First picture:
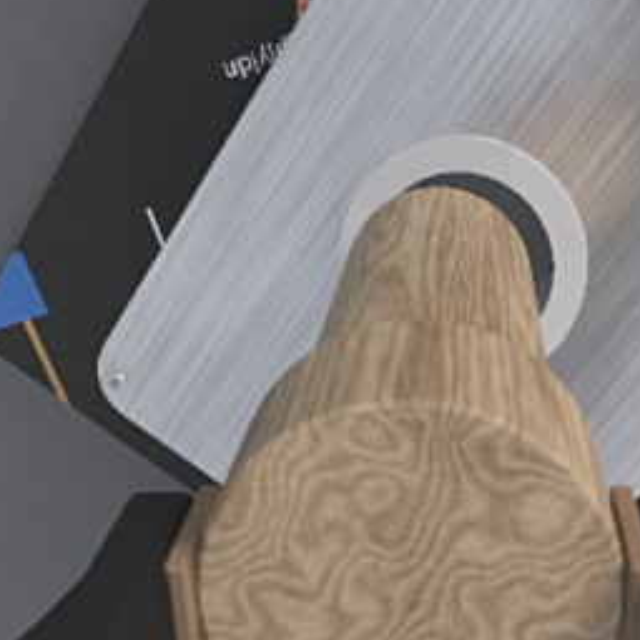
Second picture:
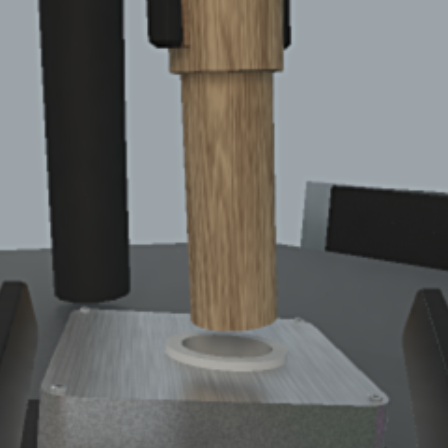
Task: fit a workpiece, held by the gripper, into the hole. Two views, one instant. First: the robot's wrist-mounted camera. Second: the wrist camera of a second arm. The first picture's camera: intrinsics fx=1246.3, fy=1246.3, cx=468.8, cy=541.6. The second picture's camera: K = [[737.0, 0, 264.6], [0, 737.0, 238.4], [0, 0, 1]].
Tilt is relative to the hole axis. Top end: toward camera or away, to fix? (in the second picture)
away

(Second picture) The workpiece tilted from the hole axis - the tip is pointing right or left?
Right

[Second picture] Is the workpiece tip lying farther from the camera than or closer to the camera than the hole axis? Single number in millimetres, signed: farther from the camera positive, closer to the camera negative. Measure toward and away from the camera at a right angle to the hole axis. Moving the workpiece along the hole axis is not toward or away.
+1.6

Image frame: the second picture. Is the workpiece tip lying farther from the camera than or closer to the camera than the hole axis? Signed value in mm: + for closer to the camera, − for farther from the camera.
-1.6

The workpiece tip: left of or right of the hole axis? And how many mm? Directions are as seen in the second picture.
1.6 mm right

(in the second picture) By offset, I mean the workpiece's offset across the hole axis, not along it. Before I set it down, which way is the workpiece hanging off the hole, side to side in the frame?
Right

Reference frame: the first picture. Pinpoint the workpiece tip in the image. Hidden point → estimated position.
x=438, y=281

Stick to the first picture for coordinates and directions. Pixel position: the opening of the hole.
x=460, y=267

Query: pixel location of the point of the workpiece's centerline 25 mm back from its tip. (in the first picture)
x=434, y=325

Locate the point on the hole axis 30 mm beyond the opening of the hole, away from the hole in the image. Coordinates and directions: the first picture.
x=430, y=314

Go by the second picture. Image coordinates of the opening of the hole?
x=227, y=345

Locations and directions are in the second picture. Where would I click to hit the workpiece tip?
x=234, y=317

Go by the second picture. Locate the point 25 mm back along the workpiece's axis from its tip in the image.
x=232, y=250

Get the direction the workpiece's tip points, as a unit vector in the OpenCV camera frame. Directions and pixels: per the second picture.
[0.02, 0.98, 0.20]

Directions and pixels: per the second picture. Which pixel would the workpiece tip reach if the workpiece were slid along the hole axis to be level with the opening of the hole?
x=231, y=344

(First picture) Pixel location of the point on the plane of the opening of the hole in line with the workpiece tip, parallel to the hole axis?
x=448, y=267
